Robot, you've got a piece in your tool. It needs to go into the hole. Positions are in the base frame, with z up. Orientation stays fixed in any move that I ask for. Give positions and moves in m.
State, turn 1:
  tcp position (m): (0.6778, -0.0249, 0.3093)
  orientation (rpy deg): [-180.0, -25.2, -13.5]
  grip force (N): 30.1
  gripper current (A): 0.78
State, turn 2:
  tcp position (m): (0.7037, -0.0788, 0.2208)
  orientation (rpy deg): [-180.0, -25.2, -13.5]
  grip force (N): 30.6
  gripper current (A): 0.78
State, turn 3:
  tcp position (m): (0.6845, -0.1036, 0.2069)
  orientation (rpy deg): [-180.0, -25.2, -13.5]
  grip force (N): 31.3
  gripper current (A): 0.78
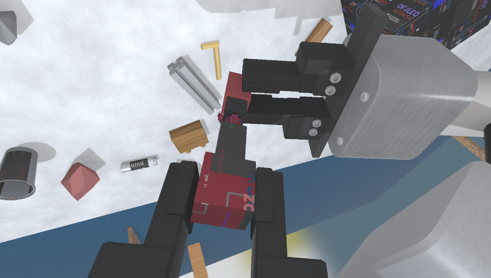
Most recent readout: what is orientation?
[-180.0, -25.2, -13.5]
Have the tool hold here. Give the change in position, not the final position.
(0.0000, 0.0000, 0.0000)
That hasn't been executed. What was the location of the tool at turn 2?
(0.7037, -0.0788, 0.2208)
